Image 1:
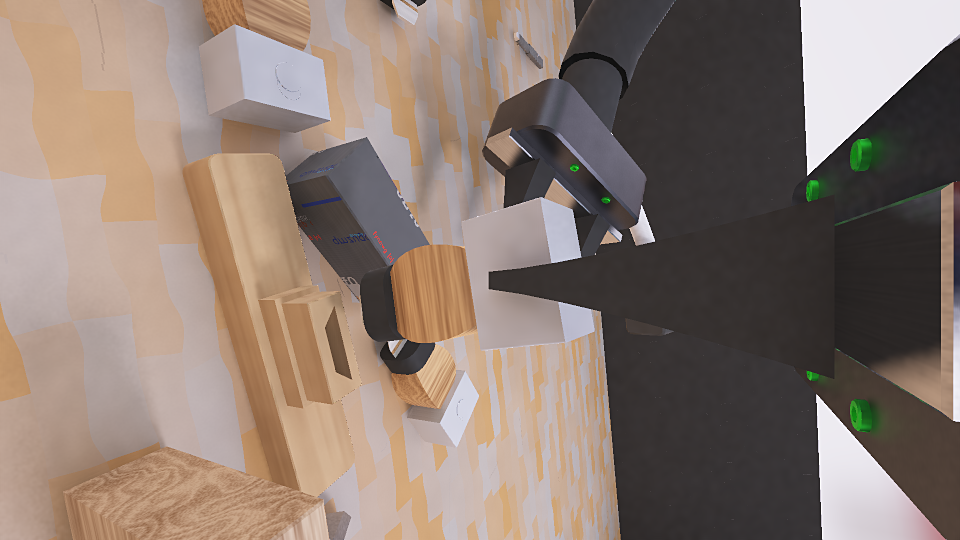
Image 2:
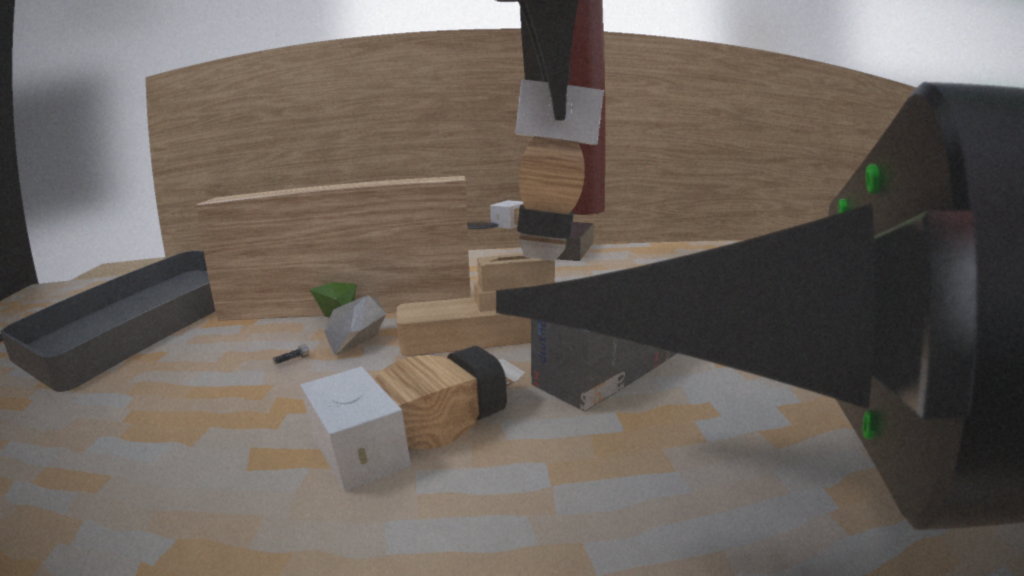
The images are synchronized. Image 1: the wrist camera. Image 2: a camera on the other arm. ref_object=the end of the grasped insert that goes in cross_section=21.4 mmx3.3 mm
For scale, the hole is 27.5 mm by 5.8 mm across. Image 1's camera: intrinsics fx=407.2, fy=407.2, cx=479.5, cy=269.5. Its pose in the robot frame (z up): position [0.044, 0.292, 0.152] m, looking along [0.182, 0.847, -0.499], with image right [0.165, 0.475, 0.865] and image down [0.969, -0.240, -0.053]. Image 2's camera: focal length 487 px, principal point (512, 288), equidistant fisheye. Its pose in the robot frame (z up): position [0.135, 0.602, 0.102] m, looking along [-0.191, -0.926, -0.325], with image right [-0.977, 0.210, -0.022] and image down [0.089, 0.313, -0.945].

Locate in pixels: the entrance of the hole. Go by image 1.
(337, 346)
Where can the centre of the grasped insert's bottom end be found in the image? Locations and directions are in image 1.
(362, 309)
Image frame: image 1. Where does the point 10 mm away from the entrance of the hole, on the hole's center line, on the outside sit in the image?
(358, 348)
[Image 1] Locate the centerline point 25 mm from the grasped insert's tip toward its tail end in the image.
(414, 299)
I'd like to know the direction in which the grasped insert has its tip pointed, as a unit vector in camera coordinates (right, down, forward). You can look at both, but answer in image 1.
[-0.83, 0.19, 0.53]
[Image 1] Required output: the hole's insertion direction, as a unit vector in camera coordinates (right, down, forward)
[-0.86, 0.05, 0.50]
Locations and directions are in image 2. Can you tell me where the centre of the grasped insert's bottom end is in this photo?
(540, 258)
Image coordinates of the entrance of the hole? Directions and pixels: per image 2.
(515, 257)
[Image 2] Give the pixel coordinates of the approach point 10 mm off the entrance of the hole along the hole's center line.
(515, 237)
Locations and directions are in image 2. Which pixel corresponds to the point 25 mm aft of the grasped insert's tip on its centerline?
(547, 205)
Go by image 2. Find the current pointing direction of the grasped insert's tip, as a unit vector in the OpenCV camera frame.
[-0.11, 0.95, 0.29]
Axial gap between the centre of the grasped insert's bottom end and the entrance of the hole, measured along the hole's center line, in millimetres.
2 mm
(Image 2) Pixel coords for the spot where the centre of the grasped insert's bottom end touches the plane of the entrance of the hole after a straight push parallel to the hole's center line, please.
(540, 263)
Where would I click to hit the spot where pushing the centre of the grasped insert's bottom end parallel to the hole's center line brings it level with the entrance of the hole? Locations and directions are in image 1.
(358, 309)
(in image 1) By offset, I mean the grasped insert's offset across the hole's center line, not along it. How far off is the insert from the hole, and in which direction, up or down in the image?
13 mm up
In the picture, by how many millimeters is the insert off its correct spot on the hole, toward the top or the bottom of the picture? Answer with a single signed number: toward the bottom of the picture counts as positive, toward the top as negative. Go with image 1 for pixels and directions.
-13 mm
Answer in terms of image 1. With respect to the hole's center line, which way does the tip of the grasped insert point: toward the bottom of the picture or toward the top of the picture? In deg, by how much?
7° down
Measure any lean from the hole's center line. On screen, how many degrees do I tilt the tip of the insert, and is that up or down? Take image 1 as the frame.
7°, up
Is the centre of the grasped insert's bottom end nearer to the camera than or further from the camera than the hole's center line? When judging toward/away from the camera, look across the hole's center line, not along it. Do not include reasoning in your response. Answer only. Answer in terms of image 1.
Further
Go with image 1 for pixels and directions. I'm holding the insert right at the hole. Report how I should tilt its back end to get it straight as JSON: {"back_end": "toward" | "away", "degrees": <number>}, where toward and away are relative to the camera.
{"back_end": "away", "degrees": 3}
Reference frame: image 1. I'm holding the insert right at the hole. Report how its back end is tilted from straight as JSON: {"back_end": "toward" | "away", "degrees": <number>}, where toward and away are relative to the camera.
{"back_end": "toward", "degrees": 3}
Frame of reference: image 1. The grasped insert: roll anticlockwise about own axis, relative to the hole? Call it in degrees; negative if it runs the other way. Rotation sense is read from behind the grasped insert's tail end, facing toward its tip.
-15
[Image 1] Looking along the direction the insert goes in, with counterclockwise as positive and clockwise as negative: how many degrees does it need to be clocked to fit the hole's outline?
15°
